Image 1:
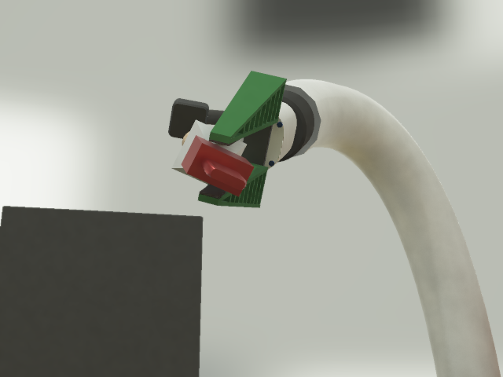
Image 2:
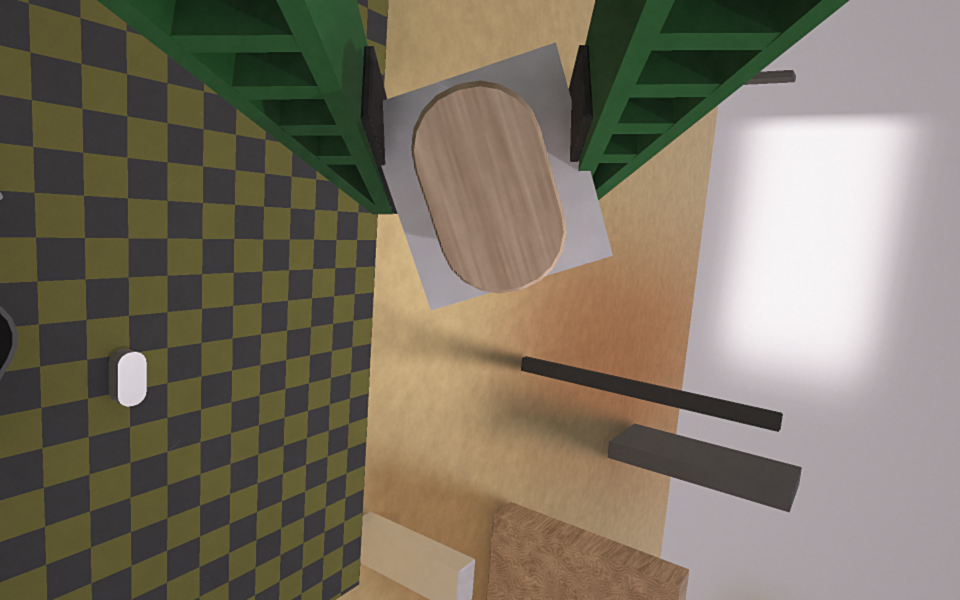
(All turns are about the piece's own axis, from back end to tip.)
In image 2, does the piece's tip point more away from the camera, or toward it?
away
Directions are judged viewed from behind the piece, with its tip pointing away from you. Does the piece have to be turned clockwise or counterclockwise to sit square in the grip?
clockwise
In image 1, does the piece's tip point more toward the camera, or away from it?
toward
